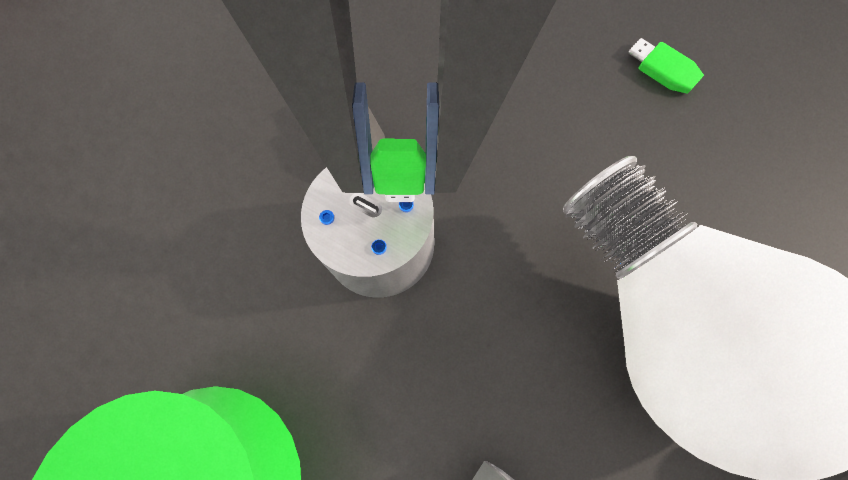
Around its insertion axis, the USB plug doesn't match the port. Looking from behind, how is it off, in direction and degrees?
Counter-clockwise by 31°
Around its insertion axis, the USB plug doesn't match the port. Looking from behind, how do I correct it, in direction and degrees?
Clockwise by 31°
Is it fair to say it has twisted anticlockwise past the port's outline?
Yes
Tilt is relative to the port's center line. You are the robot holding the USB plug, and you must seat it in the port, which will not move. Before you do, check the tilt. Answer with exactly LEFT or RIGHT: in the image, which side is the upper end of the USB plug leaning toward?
RIGHT
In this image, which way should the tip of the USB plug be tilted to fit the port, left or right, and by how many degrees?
Right, 4 degrees
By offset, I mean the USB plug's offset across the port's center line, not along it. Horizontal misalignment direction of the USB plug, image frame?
right
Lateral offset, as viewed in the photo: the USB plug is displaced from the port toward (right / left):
Right
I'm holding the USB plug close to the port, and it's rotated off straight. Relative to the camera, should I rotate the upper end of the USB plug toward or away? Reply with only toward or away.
toward
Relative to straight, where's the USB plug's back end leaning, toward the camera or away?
It's leaning away from the camera.
